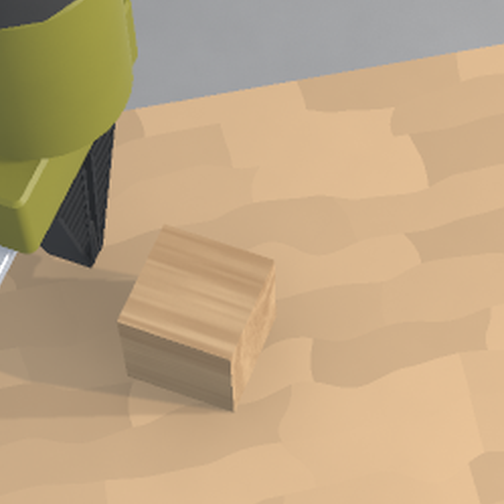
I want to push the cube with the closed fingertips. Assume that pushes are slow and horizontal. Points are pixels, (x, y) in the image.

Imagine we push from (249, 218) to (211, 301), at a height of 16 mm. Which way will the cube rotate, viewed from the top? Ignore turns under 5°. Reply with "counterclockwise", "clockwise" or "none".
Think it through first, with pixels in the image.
In the image, it goes mostly down.
The center of mass is at (199, 319). Projected to the push's height, it's at (200, 324).
The push's line passes through the center of mass.
Pushing down, through the center of mass, slides it with almost no turn.
Answer: none
